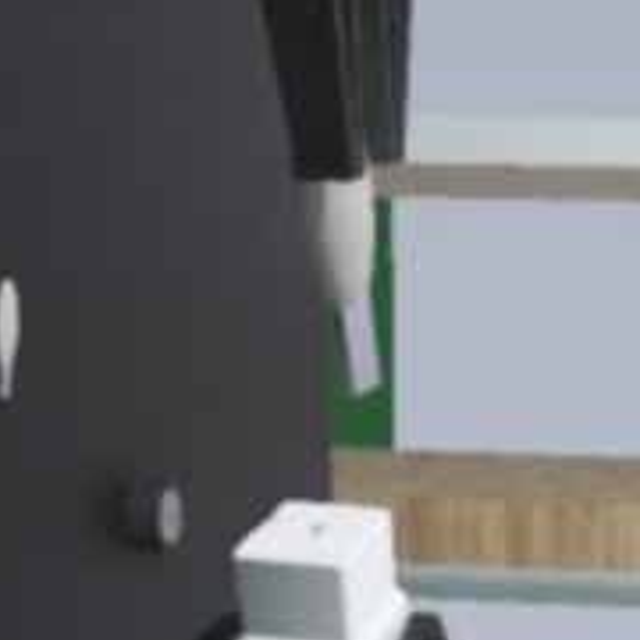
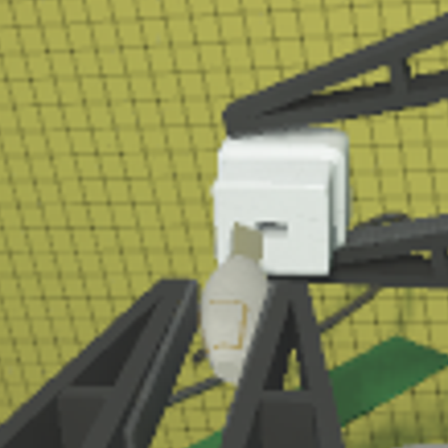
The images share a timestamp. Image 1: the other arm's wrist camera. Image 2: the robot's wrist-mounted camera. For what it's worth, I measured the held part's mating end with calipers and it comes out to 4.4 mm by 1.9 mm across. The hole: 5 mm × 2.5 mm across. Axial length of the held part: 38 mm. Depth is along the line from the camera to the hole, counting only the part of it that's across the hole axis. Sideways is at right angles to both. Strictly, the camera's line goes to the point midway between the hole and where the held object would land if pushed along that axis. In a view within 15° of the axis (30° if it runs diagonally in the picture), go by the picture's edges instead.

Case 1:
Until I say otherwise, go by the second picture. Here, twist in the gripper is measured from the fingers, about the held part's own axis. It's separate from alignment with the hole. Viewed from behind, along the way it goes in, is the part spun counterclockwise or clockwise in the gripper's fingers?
clockwise
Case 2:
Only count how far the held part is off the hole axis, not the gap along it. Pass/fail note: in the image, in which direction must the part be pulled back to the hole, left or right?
Right
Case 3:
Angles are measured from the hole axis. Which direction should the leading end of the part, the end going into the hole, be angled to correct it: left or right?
right
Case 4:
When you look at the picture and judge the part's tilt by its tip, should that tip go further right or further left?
The tip should go further right.
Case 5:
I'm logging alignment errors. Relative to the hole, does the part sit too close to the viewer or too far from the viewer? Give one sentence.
It sits too close to the viewer.
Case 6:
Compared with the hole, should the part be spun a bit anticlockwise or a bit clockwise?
anticlockwise
